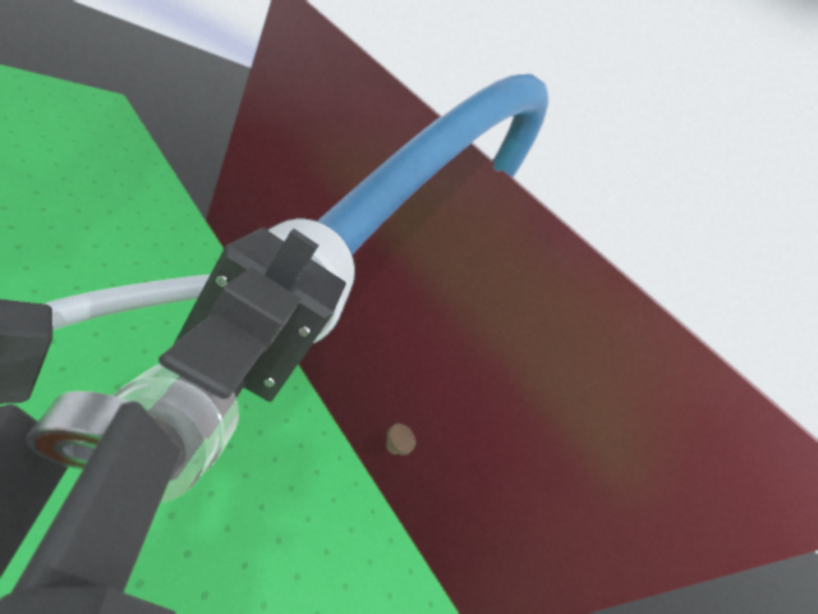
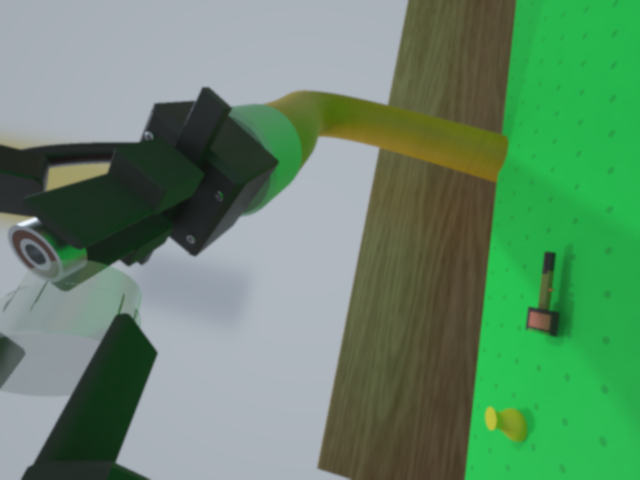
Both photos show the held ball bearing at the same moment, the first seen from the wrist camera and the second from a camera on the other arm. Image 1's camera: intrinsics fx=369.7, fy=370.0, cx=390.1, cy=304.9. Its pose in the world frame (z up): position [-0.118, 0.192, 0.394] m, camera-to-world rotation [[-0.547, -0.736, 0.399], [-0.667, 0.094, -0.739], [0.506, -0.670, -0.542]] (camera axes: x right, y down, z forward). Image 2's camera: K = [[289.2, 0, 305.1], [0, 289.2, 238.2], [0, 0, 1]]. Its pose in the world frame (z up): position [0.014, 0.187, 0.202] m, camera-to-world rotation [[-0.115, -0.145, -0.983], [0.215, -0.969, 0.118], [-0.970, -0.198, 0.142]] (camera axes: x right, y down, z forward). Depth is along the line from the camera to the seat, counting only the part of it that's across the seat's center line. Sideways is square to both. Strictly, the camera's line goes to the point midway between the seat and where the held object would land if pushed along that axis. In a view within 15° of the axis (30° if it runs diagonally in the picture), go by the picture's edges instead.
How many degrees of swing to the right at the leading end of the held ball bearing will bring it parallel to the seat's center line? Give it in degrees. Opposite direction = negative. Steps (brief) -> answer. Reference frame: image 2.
Leading end at (35, 255)
10 mm back along its center line: (66, 240)
If it were straight, that would be at (48, 234)
The difference has a component of 19.0 px to the right
At about 3.68 px/mm, that's 19.0 / 3.68 = 5.2 mm
Its tail end leans asin(5.2 / 10) = 31° that way, so its leading end points to the left
Answer: 31
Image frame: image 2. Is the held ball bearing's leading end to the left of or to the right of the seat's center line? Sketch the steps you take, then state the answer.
Leading end at (35, 255), seat at (85, 294)
Gap along the axis ≈ 11.7 mm
Pushed straight in, it lands at (17, 283)
Its miss has a component of 68.1 px to the left
Scale that way ≈ 4.12 px/mm
Offset = 68.1 / 4.12 = 16.5 mm
Answer: Left
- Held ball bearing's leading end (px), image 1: (106, 417)
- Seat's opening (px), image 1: (144, 452)
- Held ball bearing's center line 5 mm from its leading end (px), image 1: (94, 437)
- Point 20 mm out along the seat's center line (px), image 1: (92, 506)
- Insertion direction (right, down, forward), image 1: [-0.09, -0.20, 0.98]
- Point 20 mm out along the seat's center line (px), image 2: (103, 251)
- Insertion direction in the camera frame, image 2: [0.21, 0.66, -0.72]
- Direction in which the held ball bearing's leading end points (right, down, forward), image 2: [-0.28, 0.45, -0.85]
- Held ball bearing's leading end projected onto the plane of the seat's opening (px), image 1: (136, 394)
